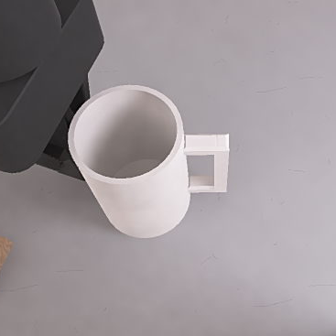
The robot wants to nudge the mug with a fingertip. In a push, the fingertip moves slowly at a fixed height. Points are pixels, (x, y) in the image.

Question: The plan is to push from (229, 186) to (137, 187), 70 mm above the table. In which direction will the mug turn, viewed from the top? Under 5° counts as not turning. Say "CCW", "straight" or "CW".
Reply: CW
